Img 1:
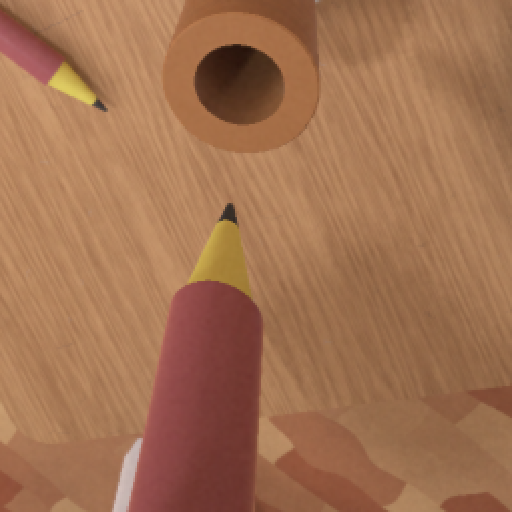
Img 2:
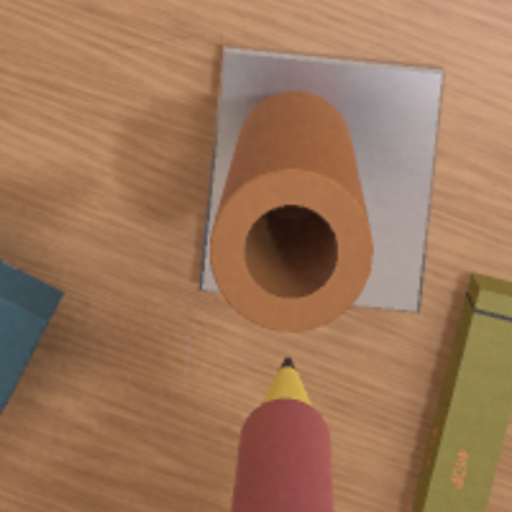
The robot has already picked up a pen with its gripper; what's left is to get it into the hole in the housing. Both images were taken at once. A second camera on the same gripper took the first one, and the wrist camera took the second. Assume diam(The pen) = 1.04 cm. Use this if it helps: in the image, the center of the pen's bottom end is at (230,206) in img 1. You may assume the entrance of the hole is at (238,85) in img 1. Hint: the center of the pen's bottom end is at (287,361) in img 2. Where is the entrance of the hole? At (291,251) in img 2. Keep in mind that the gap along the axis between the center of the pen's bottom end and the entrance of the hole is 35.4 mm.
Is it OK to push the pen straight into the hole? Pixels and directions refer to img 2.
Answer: Yes. It's lined up and straight, so slide it straight in.
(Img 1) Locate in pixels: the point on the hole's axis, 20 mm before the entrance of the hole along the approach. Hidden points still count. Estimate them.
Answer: (229,148)
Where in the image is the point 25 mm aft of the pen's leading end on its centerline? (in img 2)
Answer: (284,471)
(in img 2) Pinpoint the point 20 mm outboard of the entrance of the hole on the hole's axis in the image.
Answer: (289,299)
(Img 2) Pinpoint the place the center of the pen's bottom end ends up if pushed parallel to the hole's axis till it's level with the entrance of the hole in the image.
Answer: (291,262)
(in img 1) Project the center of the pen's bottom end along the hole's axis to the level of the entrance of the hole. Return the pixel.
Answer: (246,79)
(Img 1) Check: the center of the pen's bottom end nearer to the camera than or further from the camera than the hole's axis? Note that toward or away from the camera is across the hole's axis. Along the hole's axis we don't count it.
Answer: Nearer
